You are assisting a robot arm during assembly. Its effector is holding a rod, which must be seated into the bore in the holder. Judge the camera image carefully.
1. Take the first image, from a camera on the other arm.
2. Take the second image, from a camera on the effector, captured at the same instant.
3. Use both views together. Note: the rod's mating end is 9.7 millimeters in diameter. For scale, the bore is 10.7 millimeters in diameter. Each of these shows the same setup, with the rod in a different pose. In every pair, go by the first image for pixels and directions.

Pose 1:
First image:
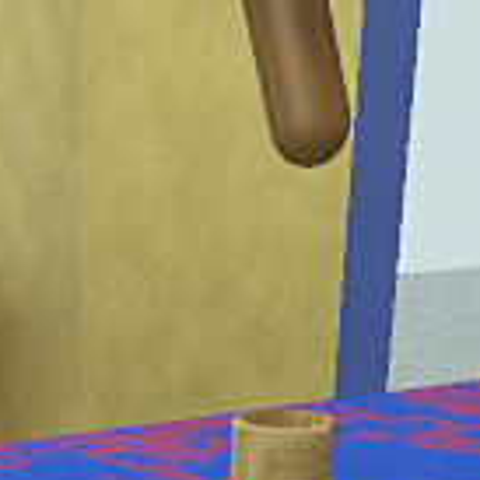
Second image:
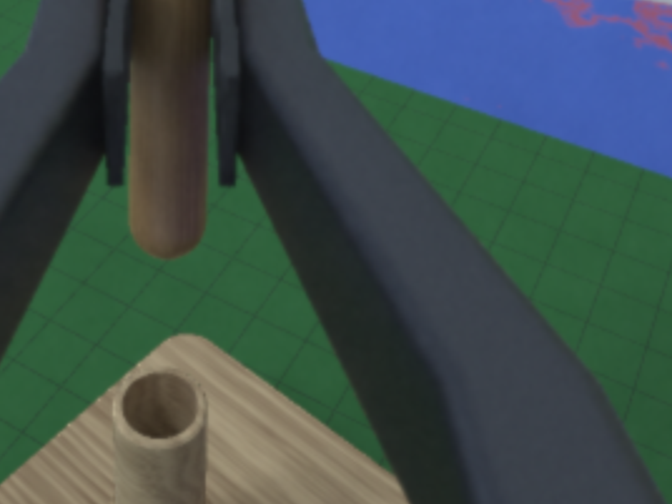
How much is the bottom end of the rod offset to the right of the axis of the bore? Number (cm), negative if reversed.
0.2

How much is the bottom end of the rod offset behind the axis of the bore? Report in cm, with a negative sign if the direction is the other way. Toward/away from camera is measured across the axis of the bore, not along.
0.0

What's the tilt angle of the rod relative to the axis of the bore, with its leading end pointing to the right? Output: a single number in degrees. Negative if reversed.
16

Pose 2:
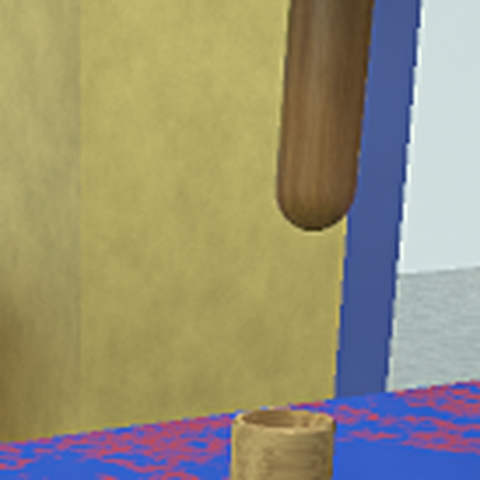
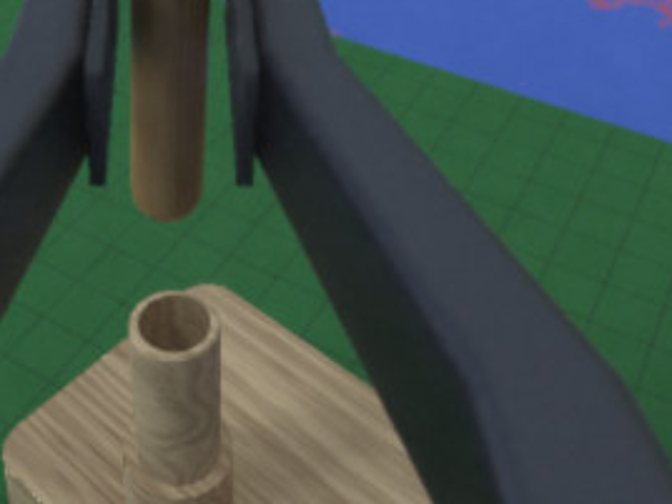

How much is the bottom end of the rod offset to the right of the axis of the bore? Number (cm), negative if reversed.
0.2

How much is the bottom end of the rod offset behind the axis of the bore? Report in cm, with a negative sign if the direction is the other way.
-0.2

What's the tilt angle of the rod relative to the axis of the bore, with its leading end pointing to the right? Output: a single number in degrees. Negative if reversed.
-1

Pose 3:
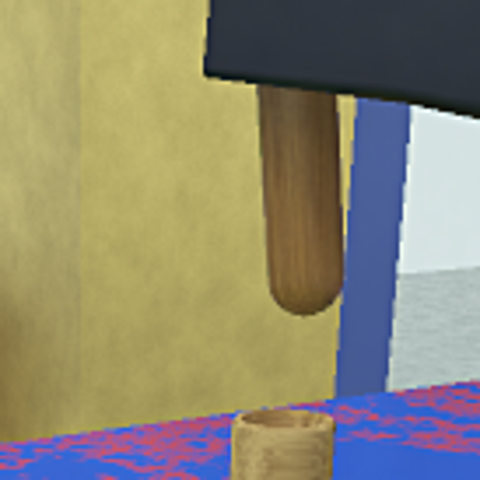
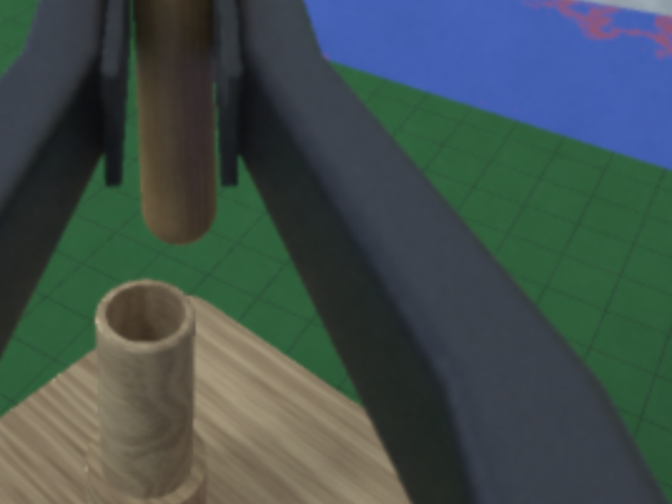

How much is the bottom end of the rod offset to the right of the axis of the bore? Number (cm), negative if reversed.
0.2

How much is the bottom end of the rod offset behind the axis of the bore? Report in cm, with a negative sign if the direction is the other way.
0.4

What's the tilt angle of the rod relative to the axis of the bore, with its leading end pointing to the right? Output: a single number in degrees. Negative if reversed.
7
